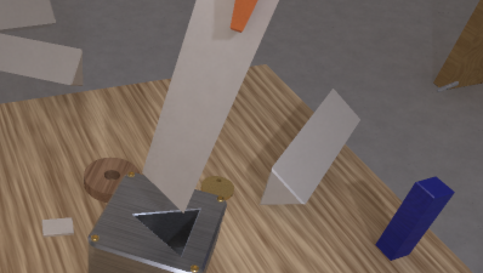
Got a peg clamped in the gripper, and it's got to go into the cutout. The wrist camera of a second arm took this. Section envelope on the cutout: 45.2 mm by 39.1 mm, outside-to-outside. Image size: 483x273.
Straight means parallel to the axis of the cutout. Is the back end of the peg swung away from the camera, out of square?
No
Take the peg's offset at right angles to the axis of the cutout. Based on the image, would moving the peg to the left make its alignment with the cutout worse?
Yes
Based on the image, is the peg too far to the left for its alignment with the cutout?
Yes
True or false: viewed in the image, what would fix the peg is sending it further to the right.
True
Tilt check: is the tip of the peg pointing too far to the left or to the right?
left
